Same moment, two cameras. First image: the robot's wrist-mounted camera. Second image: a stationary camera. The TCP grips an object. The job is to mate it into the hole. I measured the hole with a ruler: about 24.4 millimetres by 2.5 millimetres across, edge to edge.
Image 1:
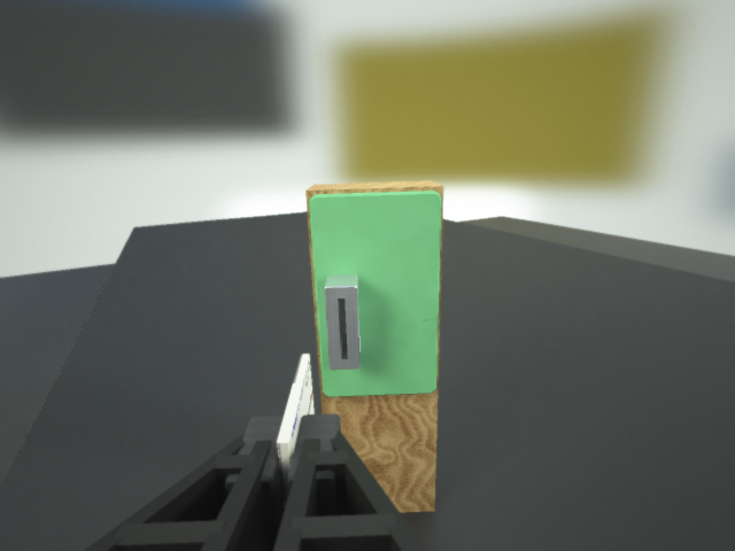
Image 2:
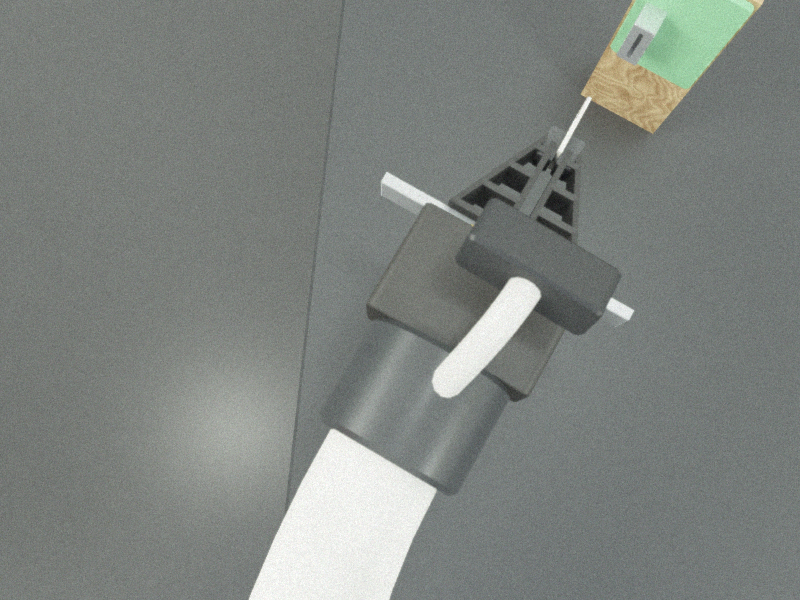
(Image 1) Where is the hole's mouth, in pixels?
x=342, y=329
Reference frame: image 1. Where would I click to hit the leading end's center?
x=308, y=395
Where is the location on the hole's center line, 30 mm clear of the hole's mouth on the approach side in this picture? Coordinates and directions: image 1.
x=338, y=374
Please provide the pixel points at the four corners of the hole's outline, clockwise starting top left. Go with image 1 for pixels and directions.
x=337, y=298, x=344, y=298, x=347, y=359, x=341, y=359
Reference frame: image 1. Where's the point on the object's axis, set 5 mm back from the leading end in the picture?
x=306, y=407
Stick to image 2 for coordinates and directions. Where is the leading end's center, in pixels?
x=583, y=107
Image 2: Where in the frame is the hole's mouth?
x=634, y=45
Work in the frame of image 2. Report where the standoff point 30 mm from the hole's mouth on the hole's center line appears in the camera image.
x=607, y=94
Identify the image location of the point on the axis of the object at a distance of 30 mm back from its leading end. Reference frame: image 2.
x=556, y=157
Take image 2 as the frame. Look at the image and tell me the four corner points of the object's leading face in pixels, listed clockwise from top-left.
x=587, y=96, x=591, y=98, x=579, y=118, x=576, y=116
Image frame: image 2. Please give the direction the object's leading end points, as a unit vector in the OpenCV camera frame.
[0.49, -0.85, 0.19]
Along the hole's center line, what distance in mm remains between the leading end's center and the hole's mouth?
43 mm
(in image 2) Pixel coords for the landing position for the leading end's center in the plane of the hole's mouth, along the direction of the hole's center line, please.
x=623, y=37
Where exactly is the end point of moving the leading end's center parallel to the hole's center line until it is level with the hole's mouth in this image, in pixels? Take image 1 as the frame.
x=323, y=325
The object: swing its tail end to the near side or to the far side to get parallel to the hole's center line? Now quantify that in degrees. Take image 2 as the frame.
far side, 1°
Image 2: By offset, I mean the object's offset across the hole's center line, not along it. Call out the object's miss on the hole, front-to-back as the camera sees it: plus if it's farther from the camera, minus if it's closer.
-2 mm
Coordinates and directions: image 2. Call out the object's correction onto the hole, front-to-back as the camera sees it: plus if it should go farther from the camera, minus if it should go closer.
+2 mm
